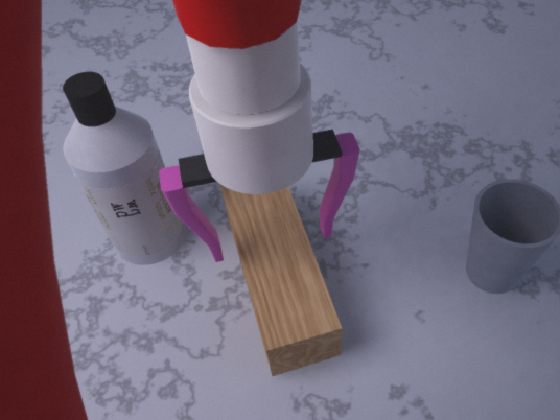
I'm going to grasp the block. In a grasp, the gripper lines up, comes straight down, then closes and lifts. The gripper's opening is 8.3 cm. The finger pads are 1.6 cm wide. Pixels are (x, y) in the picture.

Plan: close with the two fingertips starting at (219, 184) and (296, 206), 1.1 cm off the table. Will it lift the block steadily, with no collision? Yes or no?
No
